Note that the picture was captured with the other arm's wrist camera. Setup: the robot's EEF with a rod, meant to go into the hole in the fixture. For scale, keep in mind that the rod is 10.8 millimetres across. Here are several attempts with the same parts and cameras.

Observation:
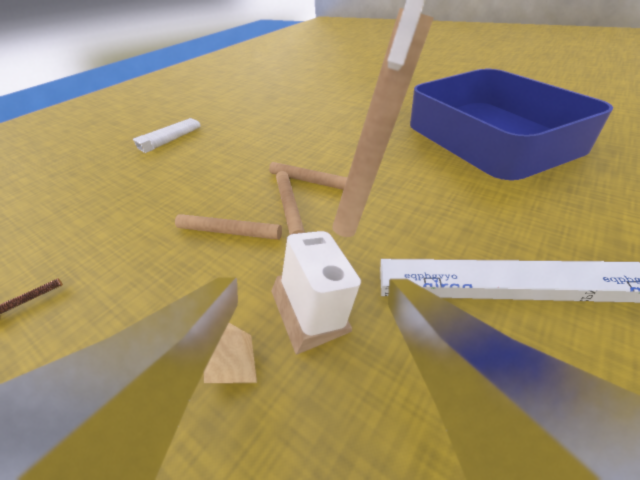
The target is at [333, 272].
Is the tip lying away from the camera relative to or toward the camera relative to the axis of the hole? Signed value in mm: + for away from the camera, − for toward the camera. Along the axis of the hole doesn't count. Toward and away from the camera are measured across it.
2.8
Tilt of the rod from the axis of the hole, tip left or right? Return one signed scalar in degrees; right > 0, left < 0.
-3
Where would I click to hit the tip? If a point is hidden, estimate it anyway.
[343, 229]
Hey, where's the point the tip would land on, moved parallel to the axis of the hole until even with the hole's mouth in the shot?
[333, 269]
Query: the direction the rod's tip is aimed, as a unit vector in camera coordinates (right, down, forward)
[-0.23, 0.78, 0.59]

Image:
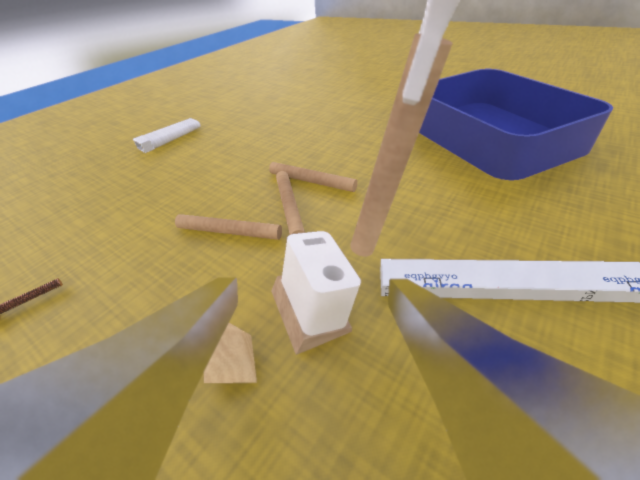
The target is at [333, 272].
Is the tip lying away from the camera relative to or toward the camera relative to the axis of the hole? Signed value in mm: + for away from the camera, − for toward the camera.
-0.2
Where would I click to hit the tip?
[362, 247]
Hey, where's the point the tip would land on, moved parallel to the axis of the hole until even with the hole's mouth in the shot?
[352, 278]
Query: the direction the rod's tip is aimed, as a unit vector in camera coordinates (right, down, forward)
[-0.15, 0.72, 0.68]

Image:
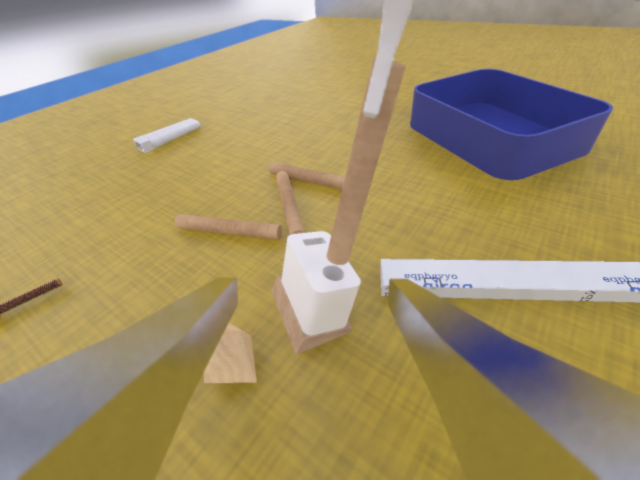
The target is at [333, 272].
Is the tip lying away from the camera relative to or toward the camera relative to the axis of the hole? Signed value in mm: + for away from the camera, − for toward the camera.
0.0
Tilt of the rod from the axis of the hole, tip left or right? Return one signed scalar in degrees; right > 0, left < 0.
0
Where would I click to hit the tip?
[337, 257]
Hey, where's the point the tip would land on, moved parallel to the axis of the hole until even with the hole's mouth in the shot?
[333, 272]
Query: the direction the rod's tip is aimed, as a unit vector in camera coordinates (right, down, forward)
[-0.17, 0.79, 0.59]

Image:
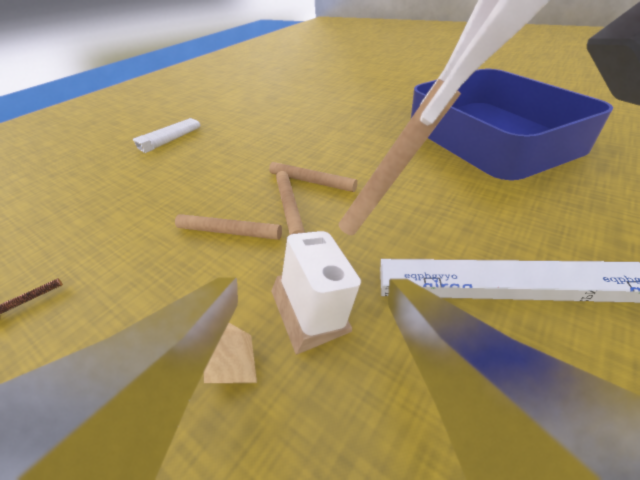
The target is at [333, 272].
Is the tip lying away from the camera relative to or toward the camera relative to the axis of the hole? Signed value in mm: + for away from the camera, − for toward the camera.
31.1
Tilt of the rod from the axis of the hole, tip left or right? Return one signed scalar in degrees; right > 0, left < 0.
-18
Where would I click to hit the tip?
[347, 228]
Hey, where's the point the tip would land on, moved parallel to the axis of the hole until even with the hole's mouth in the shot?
[344, 238]
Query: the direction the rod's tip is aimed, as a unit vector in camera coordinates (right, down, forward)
[-0.46, 0.68, 0.58]
